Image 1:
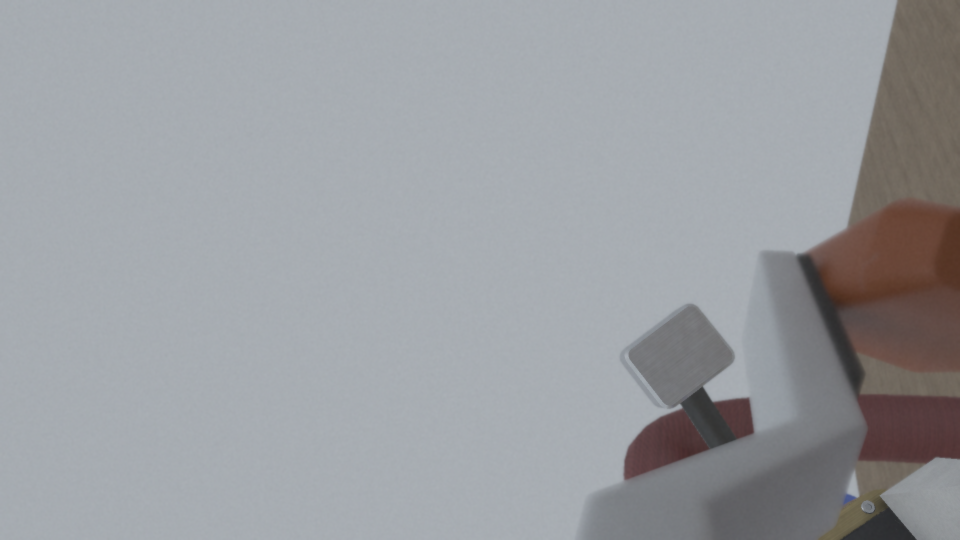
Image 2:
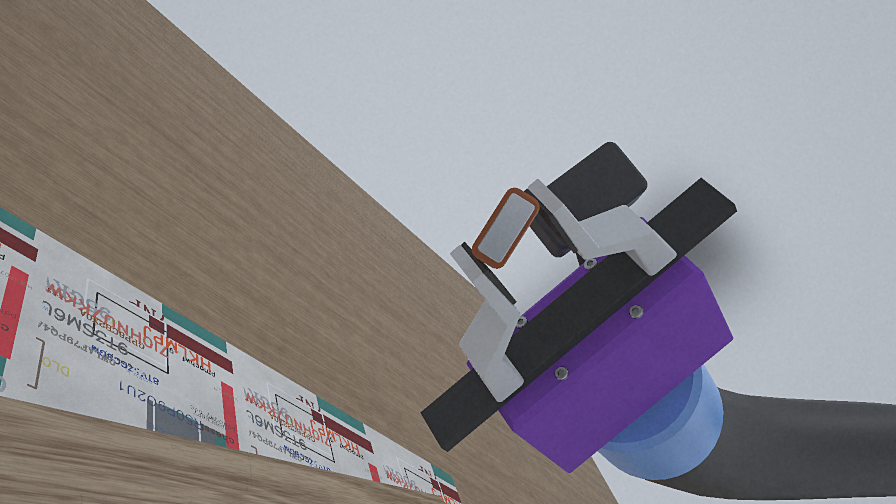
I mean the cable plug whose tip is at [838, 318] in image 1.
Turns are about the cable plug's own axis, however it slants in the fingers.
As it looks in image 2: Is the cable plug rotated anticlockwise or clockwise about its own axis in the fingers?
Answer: Anticlockwise
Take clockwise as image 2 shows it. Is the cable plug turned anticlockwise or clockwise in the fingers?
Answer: Anticlockwise
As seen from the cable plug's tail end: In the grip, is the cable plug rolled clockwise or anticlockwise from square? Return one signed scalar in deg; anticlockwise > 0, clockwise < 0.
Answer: -17
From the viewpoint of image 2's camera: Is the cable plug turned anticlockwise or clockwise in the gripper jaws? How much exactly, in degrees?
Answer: 17° anticlockwise
